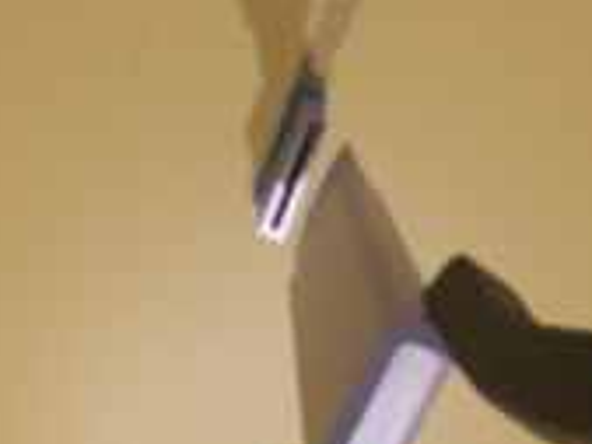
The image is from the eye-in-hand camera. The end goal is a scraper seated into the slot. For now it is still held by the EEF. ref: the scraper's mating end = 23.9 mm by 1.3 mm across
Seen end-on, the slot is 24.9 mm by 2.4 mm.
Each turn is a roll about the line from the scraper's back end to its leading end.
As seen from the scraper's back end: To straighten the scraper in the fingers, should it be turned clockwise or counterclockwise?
clockwise
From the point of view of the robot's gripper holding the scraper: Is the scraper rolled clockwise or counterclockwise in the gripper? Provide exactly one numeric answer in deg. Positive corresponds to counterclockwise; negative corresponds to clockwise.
13
